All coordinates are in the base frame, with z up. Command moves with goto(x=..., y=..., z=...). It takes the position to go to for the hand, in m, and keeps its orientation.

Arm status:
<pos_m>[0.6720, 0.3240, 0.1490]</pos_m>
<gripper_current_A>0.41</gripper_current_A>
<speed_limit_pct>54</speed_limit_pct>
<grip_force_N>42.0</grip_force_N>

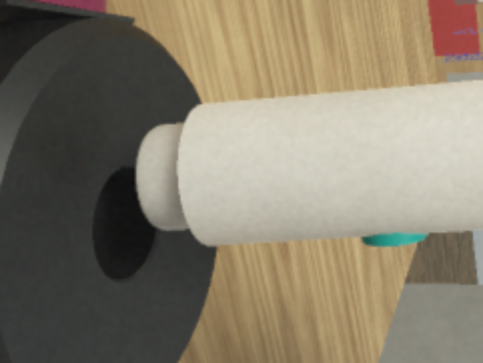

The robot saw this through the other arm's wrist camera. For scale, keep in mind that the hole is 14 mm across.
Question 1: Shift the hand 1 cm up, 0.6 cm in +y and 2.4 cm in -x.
goto(x=0.6480, y=0.3300, z=0.1590)
